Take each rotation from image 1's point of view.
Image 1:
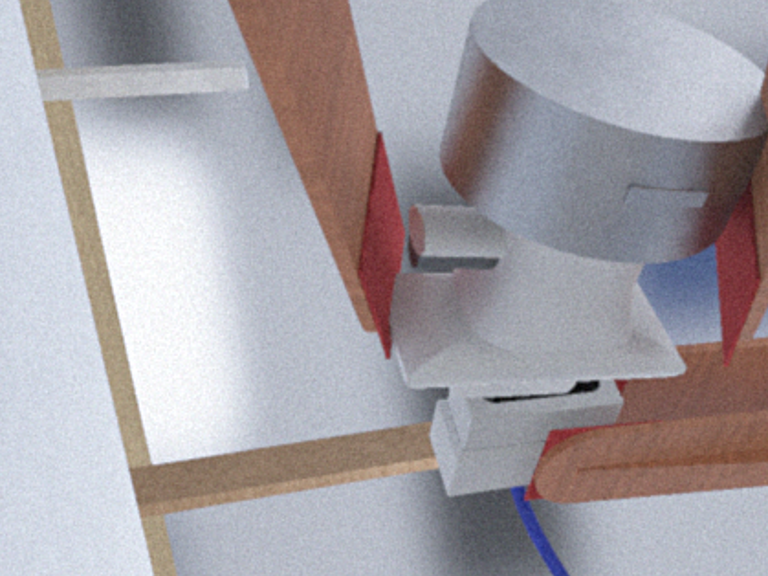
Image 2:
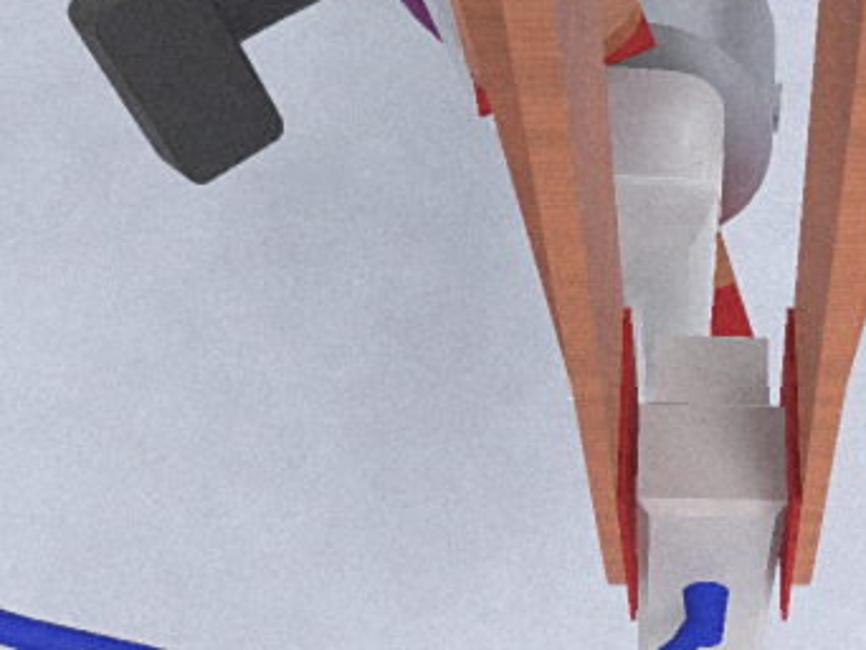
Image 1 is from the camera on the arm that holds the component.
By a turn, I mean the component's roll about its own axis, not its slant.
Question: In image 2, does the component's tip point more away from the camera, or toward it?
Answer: toward
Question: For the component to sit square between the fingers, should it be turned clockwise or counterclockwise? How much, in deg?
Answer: 20.9° clockwise
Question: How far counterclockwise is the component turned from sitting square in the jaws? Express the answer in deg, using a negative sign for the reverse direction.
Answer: 20.9
